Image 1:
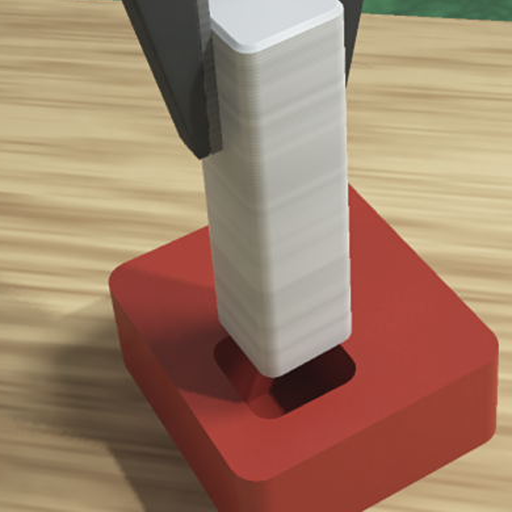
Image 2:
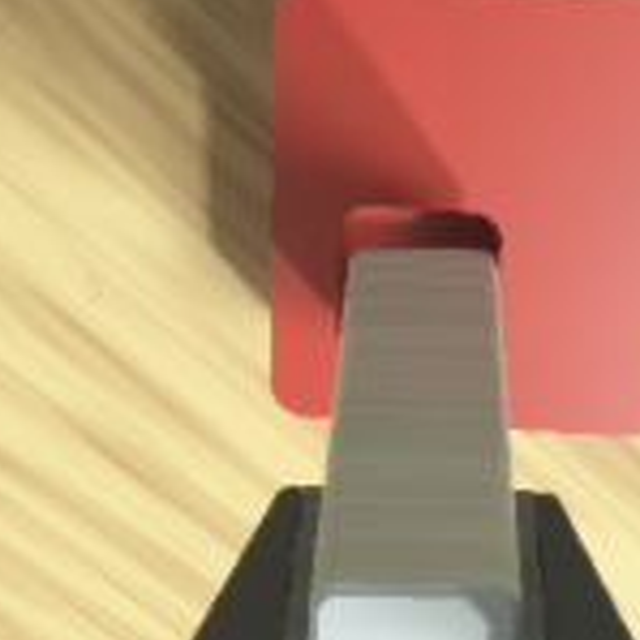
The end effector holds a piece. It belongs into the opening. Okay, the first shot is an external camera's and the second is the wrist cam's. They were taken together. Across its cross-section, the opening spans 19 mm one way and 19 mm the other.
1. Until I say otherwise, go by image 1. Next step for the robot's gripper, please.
Roll the piece 2.5° clockwise, as seen from its rear end. Then guide it straight in.
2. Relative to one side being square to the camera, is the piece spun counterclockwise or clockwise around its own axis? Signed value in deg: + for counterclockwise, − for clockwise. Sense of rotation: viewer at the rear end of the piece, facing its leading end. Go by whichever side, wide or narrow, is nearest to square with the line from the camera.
+30.1
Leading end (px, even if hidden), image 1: (284, 326)
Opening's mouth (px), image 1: (283, 360)
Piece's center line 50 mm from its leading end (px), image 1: (268, 86)
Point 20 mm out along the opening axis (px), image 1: (275, 273)
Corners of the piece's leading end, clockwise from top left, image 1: (219, 317), (297, 276), (350, 335), (270, 380)
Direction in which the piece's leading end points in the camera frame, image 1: [0.06, 0.80, 0.60]
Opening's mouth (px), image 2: (417, 286)
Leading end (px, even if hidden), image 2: (421, 314)
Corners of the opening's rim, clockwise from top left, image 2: (339, 204), (504, 214), (490, 363), (334, 354)
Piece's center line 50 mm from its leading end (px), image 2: (416, 565)
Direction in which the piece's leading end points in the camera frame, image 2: [0.01, -0.56, 0.83]
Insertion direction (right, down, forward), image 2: [0.01, -0.53, 0.85]
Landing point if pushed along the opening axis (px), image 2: (422, 287)
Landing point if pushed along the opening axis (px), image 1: (287, 359)
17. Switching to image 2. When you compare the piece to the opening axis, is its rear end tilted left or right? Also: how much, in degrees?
Right, 0.1°
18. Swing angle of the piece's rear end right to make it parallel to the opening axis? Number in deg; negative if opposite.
-0.1
